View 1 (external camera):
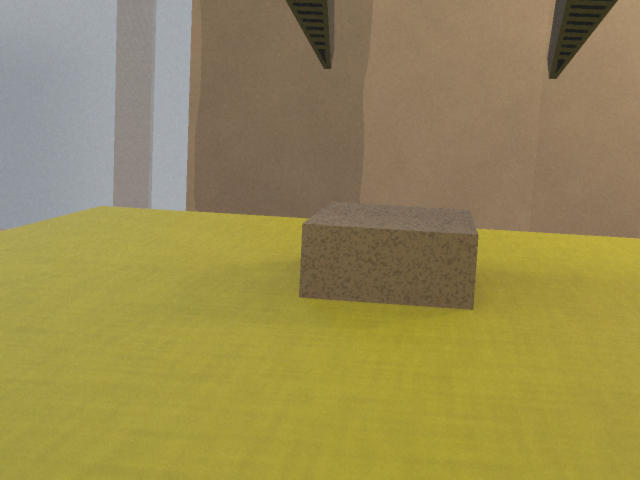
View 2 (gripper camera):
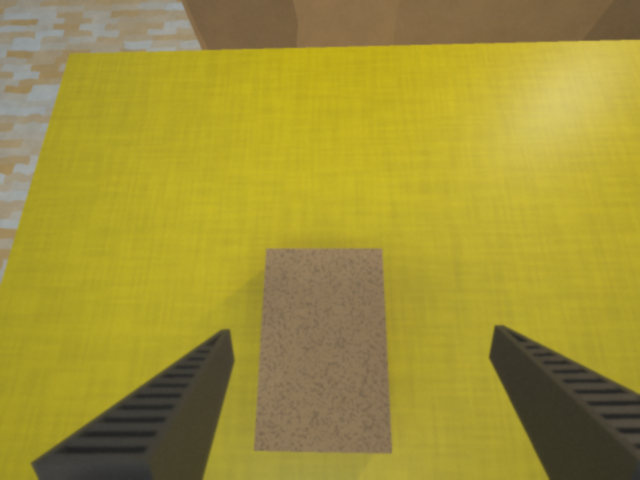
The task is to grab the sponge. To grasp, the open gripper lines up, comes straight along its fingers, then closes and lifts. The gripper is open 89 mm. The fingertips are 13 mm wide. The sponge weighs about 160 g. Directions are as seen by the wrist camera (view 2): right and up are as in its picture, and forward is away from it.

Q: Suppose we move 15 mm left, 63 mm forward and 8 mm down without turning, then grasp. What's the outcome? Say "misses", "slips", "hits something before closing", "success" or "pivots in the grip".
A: success

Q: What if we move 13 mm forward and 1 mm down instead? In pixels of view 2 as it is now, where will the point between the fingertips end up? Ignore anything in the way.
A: (356, 335)

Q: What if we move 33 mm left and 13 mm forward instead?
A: (269, 332)

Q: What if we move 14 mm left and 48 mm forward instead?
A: (320, 313)

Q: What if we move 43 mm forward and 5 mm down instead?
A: (349, 326)

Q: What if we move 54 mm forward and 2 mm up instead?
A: (348, 306)

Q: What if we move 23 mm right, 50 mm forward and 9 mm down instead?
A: (395, 332)

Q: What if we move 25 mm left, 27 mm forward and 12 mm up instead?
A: (295, 295)

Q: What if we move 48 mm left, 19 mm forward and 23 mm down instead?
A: (235, 387)
